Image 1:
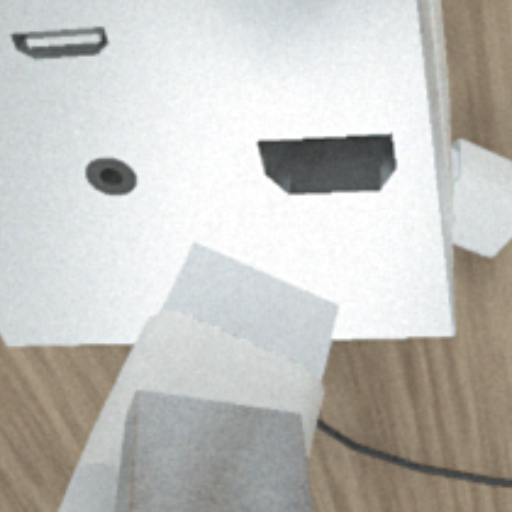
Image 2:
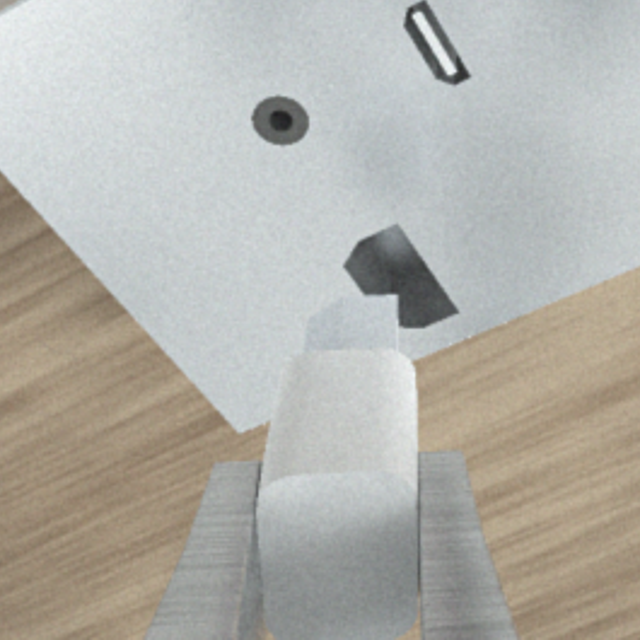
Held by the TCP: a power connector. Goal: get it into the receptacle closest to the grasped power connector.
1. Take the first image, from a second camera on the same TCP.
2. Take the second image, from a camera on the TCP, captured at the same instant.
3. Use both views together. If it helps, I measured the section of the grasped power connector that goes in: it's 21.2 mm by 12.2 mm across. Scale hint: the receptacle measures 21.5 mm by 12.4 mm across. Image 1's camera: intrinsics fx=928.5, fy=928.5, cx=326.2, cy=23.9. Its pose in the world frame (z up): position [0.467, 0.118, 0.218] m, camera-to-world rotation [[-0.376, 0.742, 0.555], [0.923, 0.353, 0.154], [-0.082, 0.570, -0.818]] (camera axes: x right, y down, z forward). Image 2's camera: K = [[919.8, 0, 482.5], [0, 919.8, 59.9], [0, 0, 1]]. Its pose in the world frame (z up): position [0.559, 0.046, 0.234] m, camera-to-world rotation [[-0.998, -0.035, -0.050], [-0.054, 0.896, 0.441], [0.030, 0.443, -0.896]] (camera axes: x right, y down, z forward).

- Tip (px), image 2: (355, 361)
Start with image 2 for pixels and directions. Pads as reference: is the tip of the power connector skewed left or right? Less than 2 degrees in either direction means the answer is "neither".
neither
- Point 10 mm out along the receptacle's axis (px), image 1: (323, 212)
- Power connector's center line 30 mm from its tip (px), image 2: (342, 531)
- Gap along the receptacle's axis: 25.2 mm
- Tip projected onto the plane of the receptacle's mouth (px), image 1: (276, 170)
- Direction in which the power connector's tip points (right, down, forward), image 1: [0.20, -0.47, 0.86]
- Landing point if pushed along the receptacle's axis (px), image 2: (369, 248)
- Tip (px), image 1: (253, 300)
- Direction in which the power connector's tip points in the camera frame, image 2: [-0.09, -0.31, 0.95]
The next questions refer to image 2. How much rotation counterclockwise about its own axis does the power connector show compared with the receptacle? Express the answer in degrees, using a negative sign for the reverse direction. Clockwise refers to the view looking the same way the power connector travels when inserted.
-28
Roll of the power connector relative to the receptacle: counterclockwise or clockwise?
Clockwise
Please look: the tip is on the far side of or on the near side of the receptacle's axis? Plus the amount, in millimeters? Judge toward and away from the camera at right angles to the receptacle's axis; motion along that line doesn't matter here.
Near side, 6.6 mm
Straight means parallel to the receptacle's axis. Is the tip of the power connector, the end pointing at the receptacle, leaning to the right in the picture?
No
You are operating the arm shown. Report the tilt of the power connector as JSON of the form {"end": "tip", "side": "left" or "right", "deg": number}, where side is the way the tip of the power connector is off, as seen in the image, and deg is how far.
{"end": "tip", "side": "left", "deg": 2}
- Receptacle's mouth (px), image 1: (328, 165)
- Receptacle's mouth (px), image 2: (397, 283)
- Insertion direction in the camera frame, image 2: [-0.03, -0.44, 0.90]
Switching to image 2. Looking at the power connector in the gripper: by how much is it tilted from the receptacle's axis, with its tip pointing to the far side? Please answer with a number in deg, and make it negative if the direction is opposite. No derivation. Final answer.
9
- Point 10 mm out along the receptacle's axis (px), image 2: (394, 324)
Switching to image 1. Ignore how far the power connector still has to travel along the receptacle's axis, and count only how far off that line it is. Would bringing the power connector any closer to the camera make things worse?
No
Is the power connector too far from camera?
Yes
